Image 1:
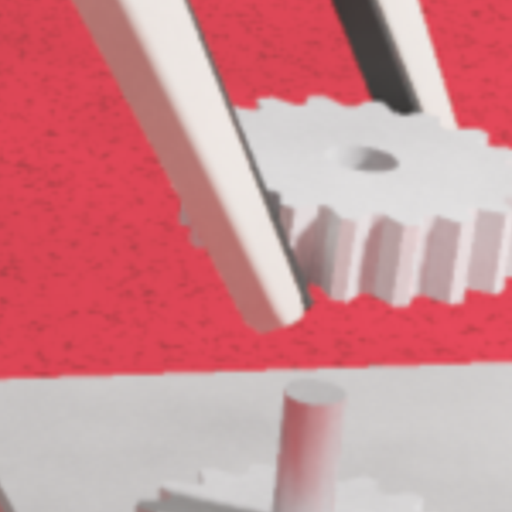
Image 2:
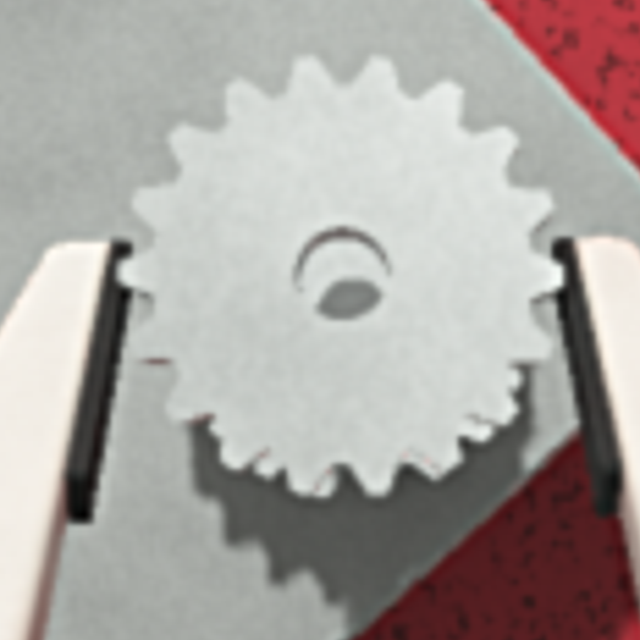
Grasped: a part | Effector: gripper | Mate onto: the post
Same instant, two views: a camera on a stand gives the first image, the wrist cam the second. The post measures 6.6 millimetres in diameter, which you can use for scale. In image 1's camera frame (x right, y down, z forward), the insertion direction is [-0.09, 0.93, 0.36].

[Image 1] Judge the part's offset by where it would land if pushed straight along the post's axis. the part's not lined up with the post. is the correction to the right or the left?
to the left
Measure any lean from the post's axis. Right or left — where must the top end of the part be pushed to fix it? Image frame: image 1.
It must be pushed to the left.
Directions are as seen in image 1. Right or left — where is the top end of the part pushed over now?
It is pushed over to the right.
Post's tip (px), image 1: x=315, y=391
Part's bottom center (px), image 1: x=351, y=237
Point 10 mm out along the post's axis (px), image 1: x=324, y=303
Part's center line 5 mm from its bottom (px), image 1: x=358, y=191
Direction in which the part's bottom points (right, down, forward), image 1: [-0.12, 0.92, 0.36]
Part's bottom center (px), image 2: x=343, y=283
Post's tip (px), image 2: x=353, y=312
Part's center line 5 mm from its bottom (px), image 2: x=342, y=277
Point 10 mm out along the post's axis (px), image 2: x=353, y=308
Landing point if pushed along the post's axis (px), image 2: x=343, y=293
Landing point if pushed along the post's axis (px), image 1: x=334, y=393
